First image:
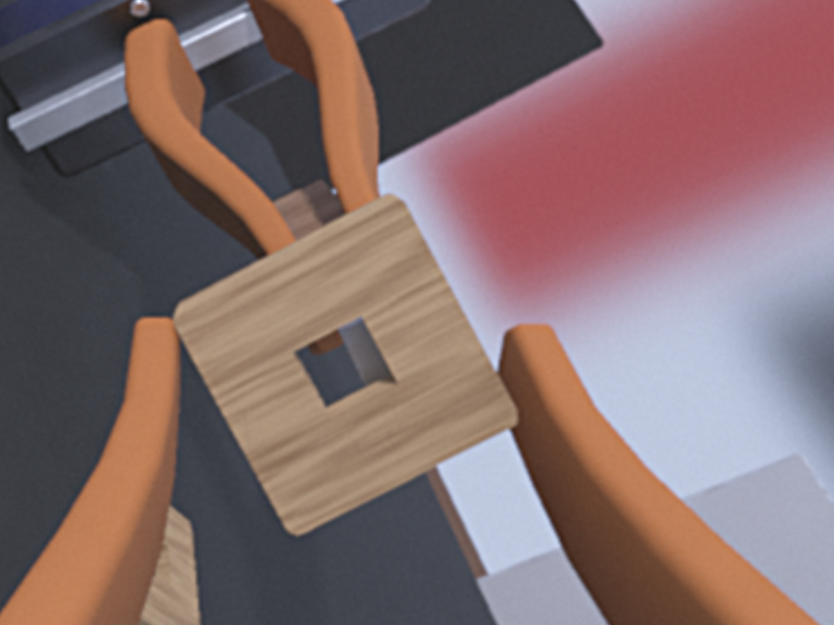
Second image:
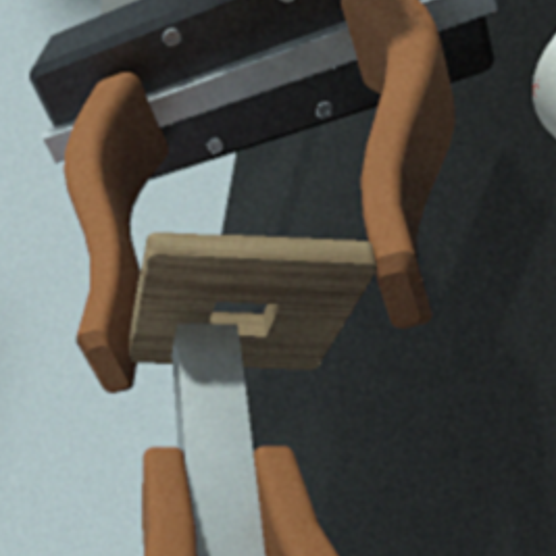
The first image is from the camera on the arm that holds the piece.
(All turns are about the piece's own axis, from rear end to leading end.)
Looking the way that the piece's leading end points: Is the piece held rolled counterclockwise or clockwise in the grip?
Counterclockwise
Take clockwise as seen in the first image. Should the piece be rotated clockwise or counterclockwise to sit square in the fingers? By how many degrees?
Clockwise, 29°
